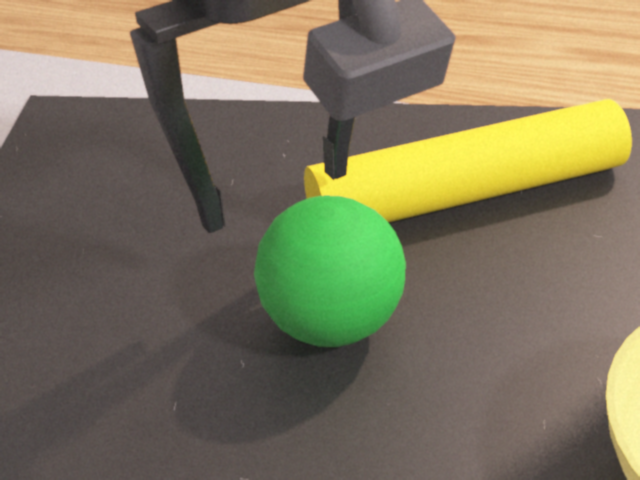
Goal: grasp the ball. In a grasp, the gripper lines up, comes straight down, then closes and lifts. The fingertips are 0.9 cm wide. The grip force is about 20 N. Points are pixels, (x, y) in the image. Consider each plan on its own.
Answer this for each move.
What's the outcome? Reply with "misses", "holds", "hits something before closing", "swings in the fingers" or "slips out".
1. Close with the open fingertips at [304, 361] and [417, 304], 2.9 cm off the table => slips out
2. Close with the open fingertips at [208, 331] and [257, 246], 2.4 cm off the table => misses
